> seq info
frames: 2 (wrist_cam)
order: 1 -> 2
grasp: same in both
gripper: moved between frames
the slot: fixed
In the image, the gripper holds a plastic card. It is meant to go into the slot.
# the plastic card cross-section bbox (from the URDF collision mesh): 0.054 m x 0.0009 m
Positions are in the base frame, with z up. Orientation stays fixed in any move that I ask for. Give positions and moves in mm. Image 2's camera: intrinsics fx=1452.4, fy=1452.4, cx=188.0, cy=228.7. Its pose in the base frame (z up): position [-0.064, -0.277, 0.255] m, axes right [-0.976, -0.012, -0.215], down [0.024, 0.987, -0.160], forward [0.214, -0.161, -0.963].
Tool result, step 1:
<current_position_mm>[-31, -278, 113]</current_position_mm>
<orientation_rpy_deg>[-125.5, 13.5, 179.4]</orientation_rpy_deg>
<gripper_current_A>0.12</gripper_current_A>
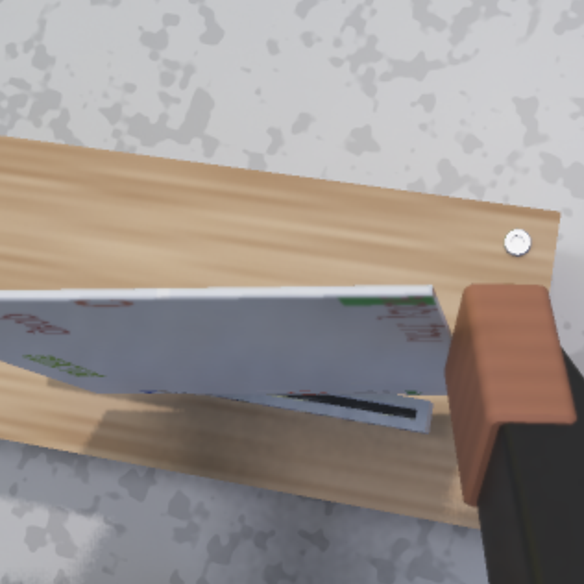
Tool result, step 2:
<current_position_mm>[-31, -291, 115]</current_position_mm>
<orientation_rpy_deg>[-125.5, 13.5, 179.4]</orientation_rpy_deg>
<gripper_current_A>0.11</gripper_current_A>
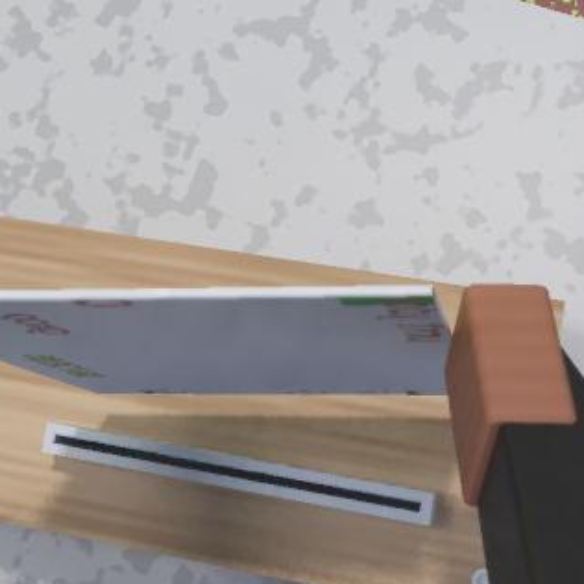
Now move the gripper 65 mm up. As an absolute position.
[-31, -291, 180]
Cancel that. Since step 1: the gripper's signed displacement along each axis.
[0, -13, 2]
